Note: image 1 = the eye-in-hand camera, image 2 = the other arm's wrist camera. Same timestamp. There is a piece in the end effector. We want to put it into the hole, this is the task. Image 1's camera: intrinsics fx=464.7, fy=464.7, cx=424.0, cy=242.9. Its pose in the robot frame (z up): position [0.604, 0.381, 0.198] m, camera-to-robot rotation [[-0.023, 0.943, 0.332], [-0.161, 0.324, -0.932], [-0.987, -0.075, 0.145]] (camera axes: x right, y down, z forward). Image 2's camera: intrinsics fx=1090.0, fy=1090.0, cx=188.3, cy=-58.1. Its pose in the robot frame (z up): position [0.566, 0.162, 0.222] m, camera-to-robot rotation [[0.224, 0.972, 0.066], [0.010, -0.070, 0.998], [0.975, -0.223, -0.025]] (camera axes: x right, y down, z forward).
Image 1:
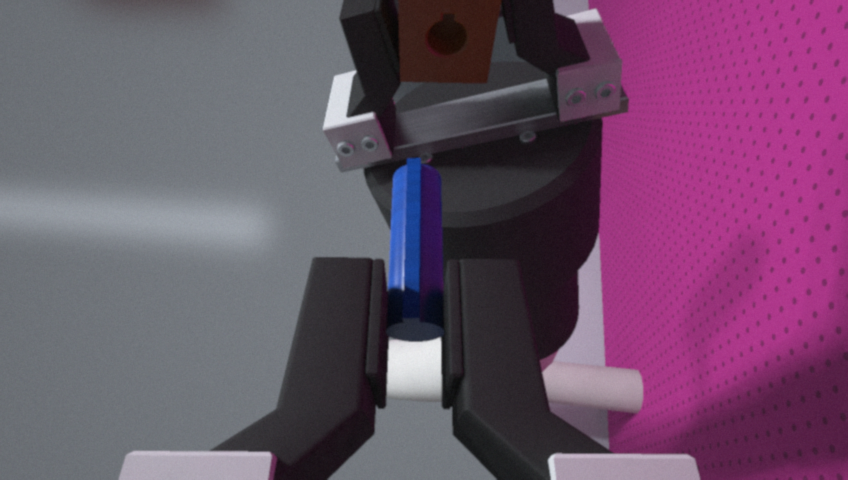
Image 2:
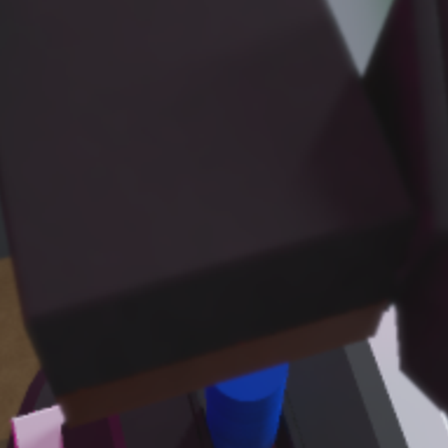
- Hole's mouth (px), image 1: (446, 39)
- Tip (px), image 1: (417, 179)
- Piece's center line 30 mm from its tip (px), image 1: (415, 315)
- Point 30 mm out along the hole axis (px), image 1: (449, 124)
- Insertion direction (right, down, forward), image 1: [0.00, -0.86, 0.51]
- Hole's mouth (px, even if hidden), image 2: (177, 216)
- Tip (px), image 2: (246, 357)
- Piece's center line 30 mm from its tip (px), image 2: (242, 421)
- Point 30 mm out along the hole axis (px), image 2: (185, 330)
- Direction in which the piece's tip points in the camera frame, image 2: [-0.02, -0.60, -0.80]
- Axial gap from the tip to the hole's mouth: 45.5 mm
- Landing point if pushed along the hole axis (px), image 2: (258, 196)
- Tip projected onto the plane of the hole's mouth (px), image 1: (419, 39)
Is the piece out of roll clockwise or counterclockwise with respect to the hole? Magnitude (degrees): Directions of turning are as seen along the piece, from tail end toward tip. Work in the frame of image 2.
Counterclockwise, 7 degrees
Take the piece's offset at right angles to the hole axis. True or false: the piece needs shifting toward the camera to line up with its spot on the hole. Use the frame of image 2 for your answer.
True
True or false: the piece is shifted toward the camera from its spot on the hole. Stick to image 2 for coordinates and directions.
False
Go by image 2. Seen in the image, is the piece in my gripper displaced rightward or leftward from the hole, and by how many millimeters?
Rightward, 6.9 mm
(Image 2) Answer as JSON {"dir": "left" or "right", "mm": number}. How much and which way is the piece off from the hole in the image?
{"dir": "right", "mm": 6.9}
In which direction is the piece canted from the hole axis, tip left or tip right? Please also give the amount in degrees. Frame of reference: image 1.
0 degrees
